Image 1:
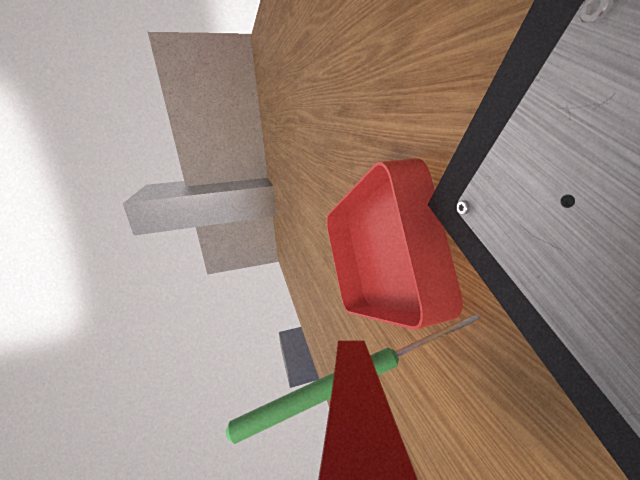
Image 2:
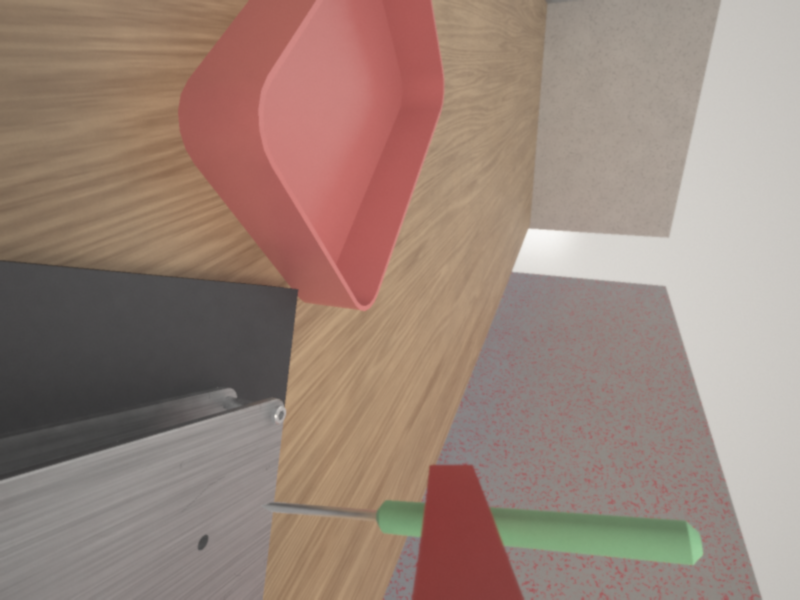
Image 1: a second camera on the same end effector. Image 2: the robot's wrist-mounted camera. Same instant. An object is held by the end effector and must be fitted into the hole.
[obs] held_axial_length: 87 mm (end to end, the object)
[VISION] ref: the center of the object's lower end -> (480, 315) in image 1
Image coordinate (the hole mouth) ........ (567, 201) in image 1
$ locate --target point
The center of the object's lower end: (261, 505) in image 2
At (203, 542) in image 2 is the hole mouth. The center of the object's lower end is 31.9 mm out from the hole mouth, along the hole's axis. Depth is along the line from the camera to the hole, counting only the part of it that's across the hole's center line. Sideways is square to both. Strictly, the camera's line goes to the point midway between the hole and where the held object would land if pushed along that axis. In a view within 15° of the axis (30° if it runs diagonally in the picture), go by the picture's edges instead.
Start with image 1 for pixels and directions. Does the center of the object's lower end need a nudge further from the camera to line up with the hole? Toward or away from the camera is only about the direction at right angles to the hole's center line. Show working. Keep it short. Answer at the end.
Image 1: leading end at (480, 315), hole at (567, 201)
Image 2: leading end at (261, 505), hole at (203, 542)
Let g be the gap along the axis, d the offset away from image 1's camera, and s the offset downward in image 1
s ≈ 29.6 mm
In image 1 it looks 26.3 mm out along the axis: 0.57 g + 0.81 d - 0.18 s = 26.3
In image 2 it looks 8.5 mm out along the axis: 0.83 g - 0.11 d - 0.55 s = 8.5
Solving: g = 32.0 mm, d = 16.5 mm
So: no

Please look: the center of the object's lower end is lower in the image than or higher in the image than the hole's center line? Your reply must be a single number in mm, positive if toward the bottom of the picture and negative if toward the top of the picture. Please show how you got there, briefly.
Leading end at (480, 315), hole at (567, 201)
Gap along the axis ≈ 31.9 mm
Pushed straight in, it lands at (553, 295)
Its miss has a component of 89.8 px toward the bottom of the picture
Scale that way ≈ 3.04 px/mm
Offset = 89.8 / 3.04 = 29.5 mm
So: 29.5

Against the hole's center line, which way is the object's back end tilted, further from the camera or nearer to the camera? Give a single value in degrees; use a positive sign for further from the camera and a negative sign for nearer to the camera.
10

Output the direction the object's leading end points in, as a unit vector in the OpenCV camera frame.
[0.92, -0.37, 0.11]

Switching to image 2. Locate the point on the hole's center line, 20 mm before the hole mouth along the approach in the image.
(258, 563)

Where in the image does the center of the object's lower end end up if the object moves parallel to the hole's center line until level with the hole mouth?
(158, 472)

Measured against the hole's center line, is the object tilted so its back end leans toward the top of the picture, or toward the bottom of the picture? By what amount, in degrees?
up, 8°

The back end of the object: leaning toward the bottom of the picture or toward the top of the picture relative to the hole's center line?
up

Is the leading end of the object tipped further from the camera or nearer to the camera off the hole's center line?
further

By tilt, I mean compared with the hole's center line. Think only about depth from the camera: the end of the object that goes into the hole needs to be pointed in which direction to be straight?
Toward the camera
